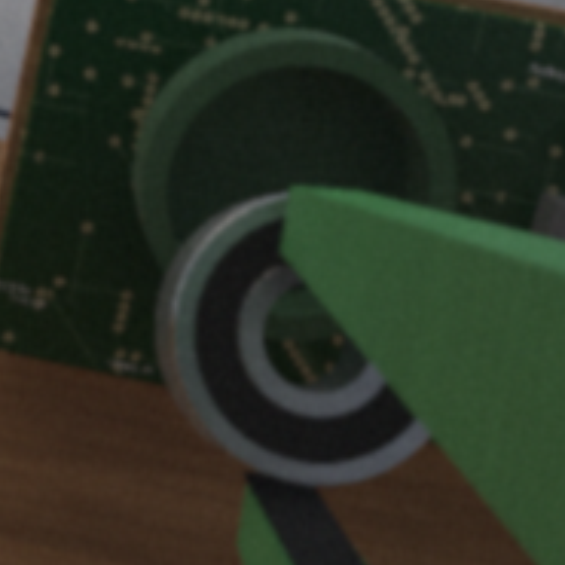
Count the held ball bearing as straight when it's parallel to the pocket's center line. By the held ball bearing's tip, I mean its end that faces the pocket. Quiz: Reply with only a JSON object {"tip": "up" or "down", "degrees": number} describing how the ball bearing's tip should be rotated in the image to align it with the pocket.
{"tip": "up", "degrees": 17}
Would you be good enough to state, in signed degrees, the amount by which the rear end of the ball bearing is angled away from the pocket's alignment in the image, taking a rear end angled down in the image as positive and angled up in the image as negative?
-17°
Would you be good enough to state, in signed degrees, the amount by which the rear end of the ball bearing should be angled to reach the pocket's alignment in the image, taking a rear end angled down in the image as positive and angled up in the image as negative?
+17°
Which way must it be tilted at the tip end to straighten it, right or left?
right
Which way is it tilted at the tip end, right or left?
left
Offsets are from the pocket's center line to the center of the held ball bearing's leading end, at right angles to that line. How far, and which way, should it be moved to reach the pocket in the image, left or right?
3 mm right
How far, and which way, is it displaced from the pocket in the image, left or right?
3 mm left
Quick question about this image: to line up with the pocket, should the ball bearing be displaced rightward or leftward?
It should be displaced rightward.
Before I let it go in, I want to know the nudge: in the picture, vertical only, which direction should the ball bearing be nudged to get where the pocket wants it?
Up
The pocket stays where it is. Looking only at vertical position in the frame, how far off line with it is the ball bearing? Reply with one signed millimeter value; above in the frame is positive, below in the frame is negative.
-14 mm
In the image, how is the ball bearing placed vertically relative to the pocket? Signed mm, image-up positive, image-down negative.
-14 mm
